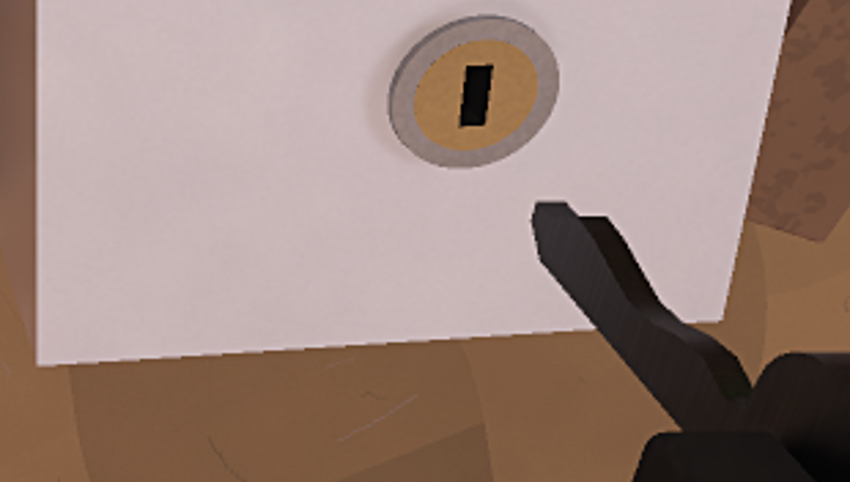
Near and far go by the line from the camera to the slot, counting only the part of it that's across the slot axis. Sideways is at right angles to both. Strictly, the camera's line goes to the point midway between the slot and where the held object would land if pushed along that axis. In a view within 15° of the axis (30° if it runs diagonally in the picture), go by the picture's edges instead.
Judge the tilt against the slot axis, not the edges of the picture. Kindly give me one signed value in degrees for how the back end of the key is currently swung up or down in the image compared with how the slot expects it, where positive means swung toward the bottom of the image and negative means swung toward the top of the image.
+2°

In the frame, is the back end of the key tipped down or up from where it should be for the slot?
down

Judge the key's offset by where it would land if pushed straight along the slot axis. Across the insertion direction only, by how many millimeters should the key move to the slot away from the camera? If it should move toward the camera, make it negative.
+3.6 mm

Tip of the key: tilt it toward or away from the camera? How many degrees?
Away, 3°

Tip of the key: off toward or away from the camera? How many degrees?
Toward, 3°

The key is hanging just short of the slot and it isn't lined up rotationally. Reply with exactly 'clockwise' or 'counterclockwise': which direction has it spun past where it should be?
clockwise

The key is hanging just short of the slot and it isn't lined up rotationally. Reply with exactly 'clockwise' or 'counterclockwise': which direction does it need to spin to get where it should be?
counterclockwise

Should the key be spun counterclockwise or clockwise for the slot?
Counterclockwise
